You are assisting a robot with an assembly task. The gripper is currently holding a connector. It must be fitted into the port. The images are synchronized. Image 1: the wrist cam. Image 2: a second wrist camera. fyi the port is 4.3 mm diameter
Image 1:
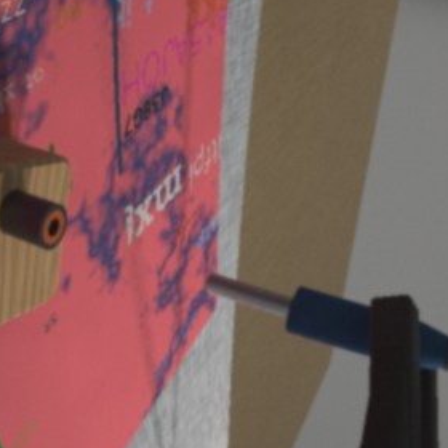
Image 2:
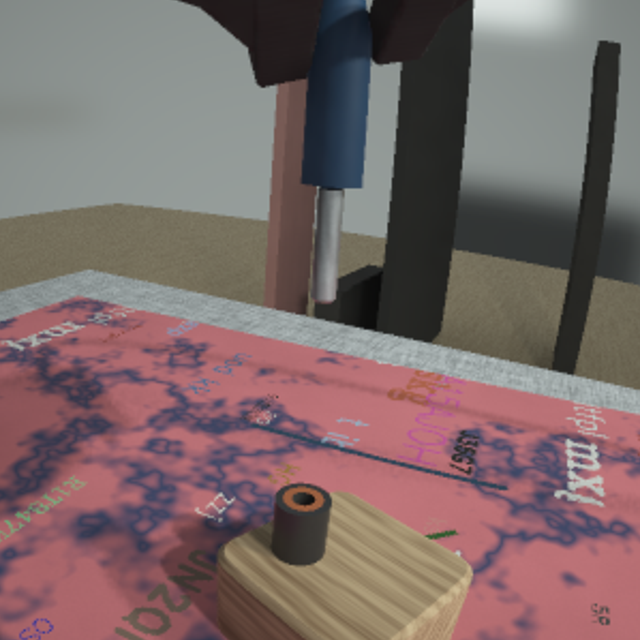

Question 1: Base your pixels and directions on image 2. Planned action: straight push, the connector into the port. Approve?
Yes. It's lined up and straight, so slide it straight in.
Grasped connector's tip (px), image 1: [207, 281]
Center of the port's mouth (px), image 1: [53, 227]
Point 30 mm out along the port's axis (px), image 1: [174, 270]
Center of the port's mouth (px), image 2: [303, 498]
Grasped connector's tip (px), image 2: [322, 301]
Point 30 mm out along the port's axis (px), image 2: [318, 345]
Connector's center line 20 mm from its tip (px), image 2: [332, 172]
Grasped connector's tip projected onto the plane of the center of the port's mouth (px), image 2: [303, 499]
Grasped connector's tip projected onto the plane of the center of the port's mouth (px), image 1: [53, 227]
